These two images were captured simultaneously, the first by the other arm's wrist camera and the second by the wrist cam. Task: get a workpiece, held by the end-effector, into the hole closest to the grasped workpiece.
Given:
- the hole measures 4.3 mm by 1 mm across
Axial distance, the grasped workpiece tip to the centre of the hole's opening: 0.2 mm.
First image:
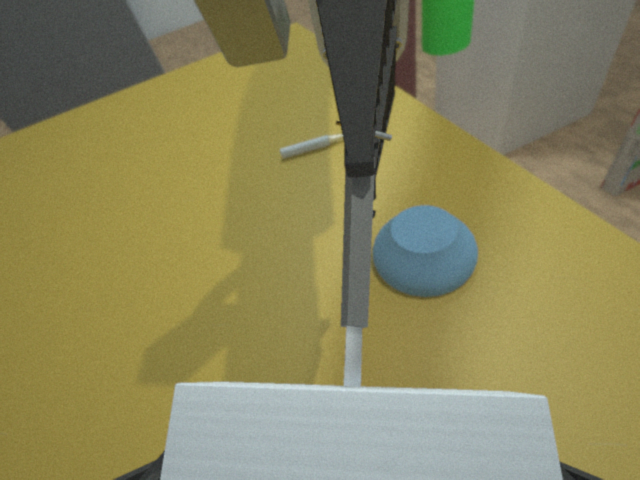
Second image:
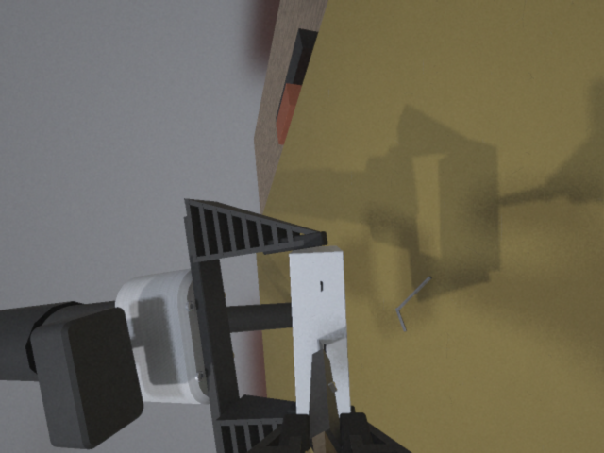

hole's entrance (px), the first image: x=364, y=387
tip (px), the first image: x=351, y=386
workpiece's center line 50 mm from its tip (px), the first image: x=359, y=186
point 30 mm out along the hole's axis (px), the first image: x=361, y=259
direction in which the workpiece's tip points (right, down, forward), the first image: [-0.07, 0.93, -0.36]
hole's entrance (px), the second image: x=324, y=349
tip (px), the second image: x=320, y=343
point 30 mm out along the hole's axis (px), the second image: x=327, y=385
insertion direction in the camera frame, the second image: [0.04, 0.01, 1.00]
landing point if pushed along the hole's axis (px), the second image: x=320, y=342
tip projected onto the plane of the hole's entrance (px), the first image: x=351, y=387
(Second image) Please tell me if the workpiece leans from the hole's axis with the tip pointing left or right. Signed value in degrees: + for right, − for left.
0
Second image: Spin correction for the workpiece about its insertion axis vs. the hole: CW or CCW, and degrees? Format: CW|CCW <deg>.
CW 27
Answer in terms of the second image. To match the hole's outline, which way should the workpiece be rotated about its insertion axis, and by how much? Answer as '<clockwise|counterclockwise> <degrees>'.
clockwise 27
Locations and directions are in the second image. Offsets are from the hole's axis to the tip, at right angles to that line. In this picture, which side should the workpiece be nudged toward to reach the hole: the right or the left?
It should be nudged toward the right.
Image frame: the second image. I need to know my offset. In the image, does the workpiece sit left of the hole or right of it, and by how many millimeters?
Left of it, 2 mm
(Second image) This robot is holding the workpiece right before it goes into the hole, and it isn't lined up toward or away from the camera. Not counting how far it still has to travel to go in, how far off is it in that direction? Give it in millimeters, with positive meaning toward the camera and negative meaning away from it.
+3 mm
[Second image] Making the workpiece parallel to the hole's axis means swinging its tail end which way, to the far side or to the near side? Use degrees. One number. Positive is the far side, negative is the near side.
-3
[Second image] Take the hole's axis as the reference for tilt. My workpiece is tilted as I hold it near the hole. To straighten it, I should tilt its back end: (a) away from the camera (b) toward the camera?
b
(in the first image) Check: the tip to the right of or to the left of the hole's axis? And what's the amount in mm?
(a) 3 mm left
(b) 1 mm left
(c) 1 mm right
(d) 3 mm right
a
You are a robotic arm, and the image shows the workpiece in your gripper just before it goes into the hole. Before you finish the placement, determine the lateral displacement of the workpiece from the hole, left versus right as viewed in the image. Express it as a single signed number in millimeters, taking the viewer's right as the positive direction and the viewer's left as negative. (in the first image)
-3 mm
